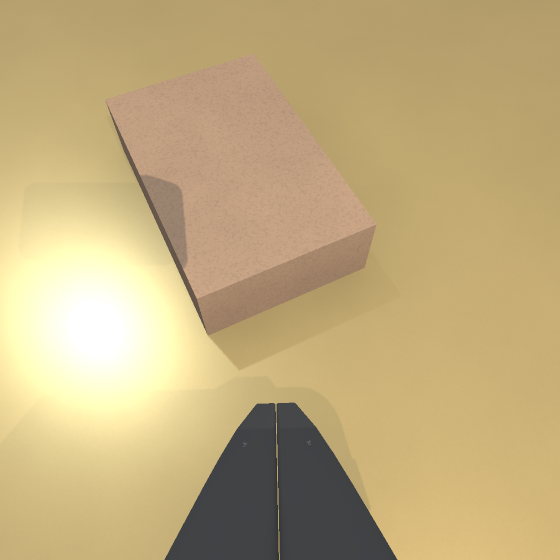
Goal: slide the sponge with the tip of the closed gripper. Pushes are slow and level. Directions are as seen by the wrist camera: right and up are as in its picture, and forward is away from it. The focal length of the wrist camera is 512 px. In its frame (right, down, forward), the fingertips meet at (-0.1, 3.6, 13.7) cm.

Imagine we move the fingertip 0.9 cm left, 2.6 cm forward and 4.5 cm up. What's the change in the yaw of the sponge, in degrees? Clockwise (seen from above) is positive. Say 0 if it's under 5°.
0
